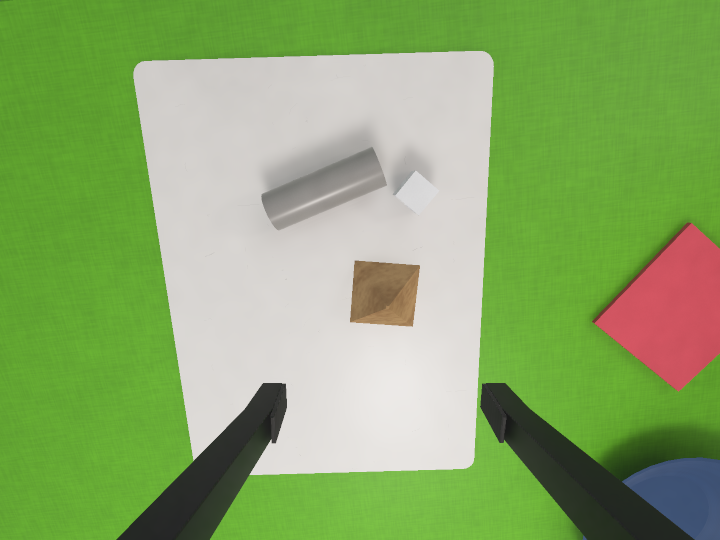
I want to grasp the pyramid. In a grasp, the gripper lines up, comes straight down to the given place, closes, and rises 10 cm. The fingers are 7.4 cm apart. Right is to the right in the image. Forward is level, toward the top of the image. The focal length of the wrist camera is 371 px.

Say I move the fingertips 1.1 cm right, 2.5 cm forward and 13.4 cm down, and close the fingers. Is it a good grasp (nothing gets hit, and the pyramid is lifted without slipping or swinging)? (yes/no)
no

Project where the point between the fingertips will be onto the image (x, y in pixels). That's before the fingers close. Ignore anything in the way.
(386, 259)

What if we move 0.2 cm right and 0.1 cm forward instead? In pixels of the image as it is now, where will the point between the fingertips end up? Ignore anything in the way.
(389, 392)

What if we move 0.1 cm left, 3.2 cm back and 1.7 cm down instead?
(377, 438)
